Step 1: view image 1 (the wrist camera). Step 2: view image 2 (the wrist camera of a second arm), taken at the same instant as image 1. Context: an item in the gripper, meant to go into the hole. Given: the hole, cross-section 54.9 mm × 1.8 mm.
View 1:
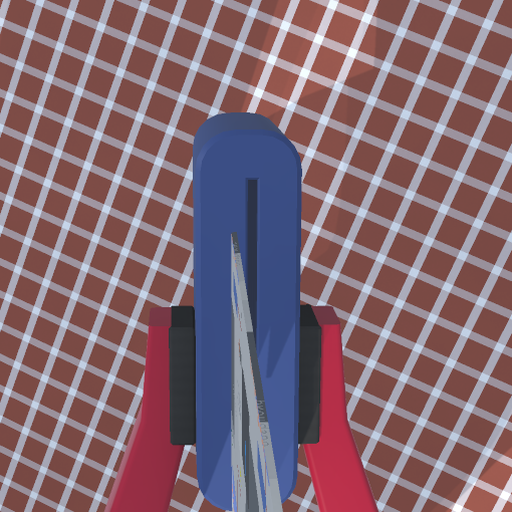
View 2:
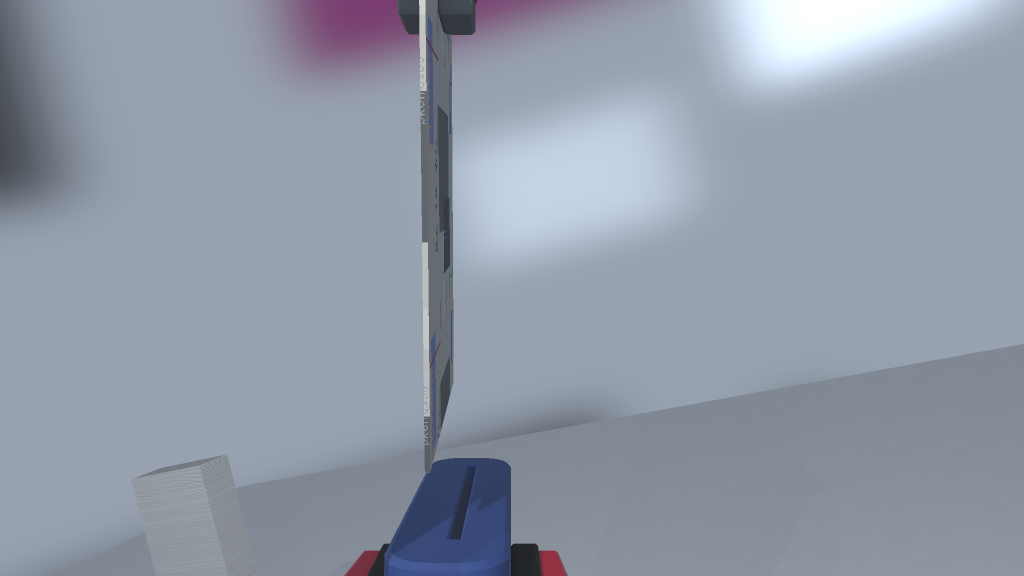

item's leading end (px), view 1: [234, 373]
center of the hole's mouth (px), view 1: [252, 321]
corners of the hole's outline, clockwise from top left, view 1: [247, 182], [257, 182], [256, 453], [246, 453]
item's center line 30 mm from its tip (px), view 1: [245, 472]
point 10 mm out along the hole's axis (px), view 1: [256, 337]
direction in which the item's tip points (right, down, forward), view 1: [-0.01, -0.36, 0.93]
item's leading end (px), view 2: [441, 419]
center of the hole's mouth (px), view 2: [465, 495]
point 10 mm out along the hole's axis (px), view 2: [465, 445]
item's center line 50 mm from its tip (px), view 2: [439, 160]
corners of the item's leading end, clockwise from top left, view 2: [449, 383], [453, 383], [431, 470], [425, 470]
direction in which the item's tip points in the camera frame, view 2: [-0.01, 0.99, 0.14]
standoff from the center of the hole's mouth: 0.0160 m
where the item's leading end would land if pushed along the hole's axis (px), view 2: [441, 501]
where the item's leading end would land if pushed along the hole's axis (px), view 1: [229, 345]
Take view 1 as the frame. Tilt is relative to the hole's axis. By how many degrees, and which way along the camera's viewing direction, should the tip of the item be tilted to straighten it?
9° away from the camera
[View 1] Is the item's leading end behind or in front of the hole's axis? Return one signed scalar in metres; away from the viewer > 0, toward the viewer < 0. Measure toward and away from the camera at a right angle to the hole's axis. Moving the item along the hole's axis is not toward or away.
+0.0038
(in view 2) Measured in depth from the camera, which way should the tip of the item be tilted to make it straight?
Toward the camera
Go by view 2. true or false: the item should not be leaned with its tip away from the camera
true
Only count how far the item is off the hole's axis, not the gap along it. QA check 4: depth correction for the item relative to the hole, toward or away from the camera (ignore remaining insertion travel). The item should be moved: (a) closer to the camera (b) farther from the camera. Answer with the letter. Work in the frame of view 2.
b
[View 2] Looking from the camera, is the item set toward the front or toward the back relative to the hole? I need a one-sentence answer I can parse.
It is set toward the front.
